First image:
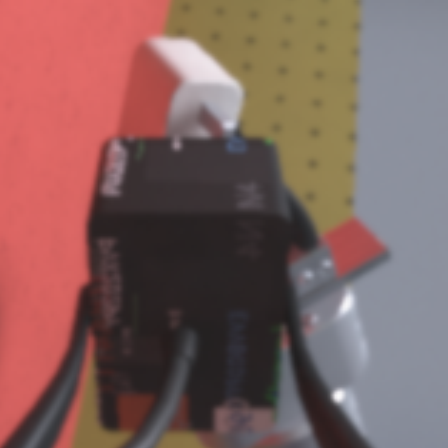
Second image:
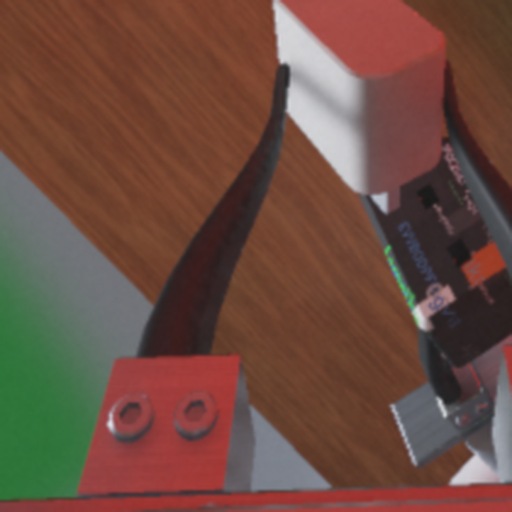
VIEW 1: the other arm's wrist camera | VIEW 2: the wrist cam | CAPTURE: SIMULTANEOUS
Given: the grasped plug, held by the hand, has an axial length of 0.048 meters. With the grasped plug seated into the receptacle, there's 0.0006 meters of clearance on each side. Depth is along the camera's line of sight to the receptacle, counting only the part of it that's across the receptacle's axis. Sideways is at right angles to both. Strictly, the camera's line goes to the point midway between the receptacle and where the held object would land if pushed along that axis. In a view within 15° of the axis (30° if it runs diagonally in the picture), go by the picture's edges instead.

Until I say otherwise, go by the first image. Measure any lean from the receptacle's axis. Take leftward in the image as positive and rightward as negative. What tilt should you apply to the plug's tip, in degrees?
23°

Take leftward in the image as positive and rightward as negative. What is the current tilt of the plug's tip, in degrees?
-23°

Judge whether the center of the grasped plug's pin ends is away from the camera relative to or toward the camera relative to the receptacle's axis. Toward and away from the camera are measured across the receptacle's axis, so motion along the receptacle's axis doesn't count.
away

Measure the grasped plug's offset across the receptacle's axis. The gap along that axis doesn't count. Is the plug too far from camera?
Yes

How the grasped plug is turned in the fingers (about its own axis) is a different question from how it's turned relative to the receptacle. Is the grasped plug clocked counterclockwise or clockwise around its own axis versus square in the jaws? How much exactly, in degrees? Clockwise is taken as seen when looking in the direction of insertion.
counterclockwise, 32°

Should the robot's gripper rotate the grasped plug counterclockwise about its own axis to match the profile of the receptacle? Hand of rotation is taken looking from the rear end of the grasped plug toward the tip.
no

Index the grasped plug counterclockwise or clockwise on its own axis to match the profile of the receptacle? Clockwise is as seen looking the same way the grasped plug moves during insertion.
clockwise

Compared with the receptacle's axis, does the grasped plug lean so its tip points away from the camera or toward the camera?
away
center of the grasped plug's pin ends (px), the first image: [218, 169]
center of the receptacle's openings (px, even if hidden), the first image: [181, 249]
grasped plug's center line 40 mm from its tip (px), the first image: [165, 108]
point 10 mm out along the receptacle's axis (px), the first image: [181, 223]
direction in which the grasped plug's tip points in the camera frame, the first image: [0.40, 0.46, -0.79]
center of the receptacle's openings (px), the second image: [443, 223]
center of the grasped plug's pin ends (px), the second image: [360, 174]
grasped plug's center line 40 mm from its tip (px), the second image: [356, 44]
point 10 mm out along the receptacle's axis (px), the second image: [432, 207]
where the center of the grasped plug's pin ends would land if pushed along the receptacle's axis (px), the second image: [430, 269]
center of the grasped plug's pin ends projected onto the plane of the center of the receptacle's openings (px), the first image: [224, 286]

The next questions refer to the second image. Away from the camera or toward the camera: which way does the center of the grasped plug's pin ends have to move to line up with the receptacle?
away

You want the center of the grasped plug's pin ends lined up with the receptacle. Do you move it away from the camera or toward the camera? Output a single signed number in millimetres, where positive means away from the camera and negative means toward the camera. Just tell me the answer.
9
